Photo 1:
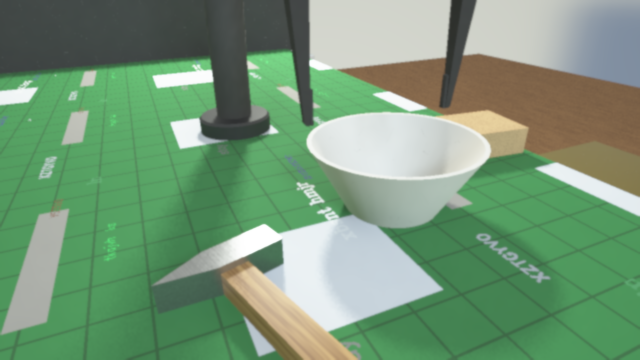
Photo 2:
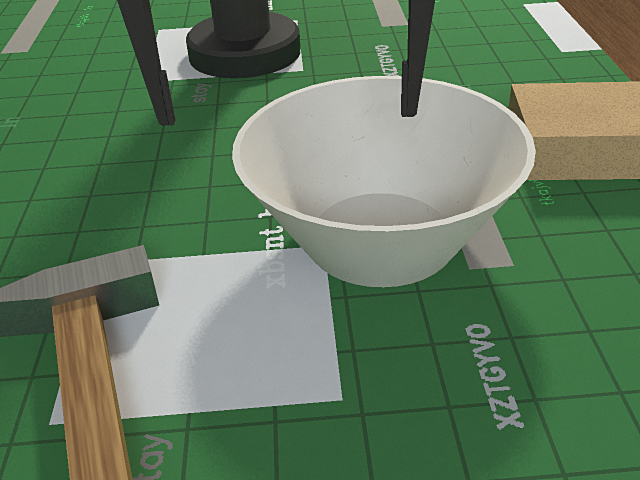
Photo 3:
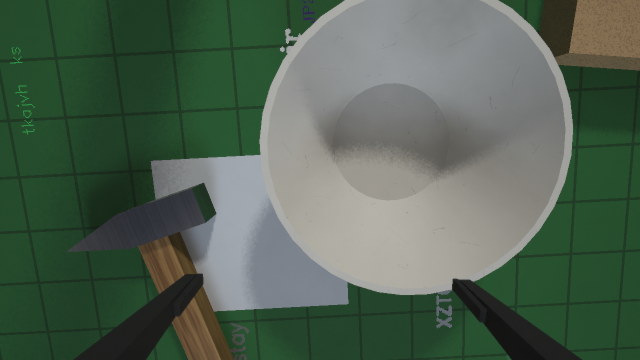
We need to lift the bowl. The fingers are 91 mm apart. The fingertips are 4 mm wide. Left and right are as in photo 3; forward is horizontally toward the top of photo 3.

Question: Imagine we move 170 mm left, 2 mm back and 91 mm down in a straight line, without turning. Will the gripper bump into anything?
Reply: Yes.
